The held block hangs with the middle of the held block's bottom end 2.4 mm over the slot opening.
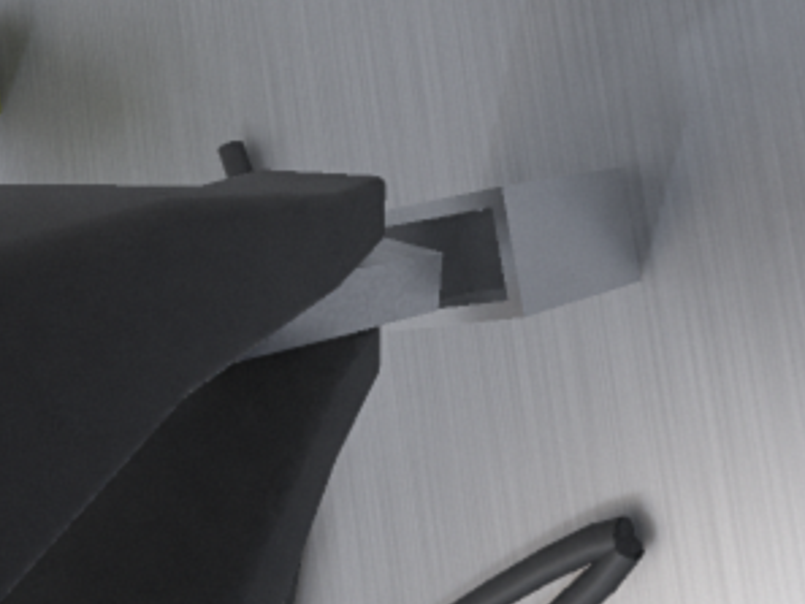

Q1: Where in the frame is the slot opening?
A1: [434, 263]

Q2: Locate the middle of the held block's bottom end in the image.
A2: [389, 266]

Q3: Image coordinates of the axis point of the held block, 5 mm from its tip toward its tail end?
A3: [360, 271]

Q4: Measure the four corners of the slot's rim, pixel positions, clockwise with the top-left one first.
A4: [369, 230], [492, 206], [508, 300], [382, 315]

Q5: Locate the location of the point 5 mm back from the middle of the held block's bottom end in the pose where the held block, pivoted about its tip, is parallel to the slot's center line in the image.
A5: [359, 272]

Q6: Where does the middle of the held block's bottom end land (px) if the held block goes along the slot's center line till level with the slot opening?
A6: [403, 263]

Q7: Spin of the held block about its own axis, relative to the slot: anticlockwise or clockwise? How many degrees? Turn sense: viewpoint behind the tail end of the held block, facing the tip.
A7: clockwise, 18°

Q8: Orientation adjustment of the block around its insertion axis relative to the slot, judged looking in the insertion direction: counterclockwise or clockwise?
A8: counterclockwise

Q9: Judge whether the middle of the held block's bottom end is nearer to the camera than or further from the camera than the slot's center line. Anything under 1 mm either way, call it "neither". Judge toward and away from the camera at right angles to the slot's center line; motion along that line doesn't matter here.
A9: further

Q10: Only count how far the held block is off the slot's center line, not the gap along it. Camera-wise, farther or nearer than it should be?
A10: Farther

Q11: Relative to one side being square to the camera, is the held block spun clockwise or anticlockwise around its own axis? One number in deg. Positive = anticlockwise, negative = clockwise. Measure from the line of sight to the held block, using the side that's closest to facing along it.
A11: -19

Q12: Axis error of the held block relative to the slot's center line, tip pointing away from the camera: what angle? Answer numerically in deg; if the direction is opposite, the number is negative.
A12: 3

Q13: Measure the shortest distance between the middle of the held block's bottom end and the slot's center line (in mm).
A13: 6 mm
